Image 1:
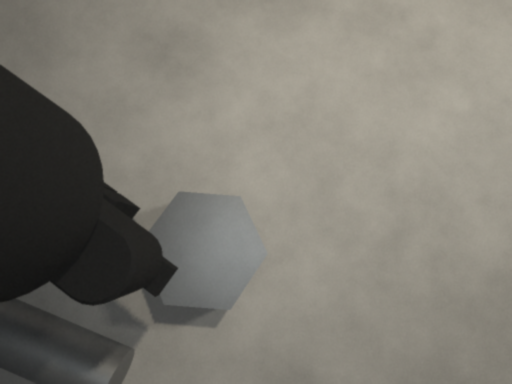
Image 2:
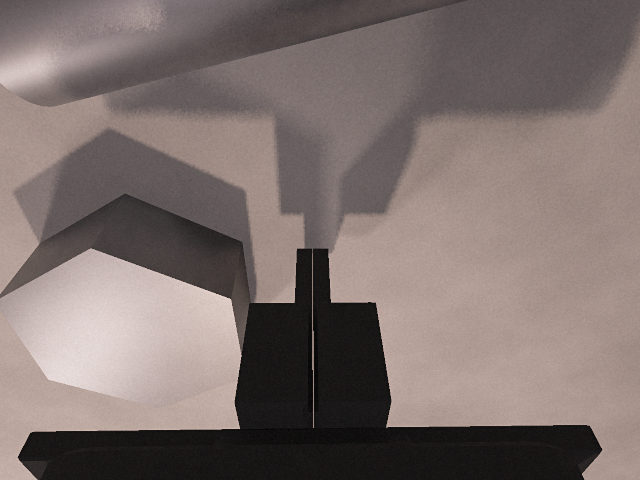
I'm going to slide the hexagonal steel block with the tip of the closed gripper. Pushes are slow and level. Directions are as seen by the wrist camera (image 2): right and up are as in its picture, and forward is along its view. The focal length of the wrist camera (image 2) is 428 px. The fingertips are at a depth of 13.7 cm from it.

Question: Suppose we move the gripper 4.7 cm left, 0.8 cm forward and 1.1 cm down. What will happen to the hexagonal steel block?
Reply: It slides along with almost no turn.

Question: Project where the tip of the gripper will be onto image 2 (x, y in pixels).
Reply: (175, 302)

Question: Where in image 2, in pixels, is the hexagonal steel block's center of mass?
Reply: (144, 311)

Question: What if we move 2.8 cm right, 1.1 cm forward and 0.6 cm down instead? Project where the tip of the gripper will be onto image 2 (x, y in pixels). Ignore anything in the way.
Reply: (392, 286)
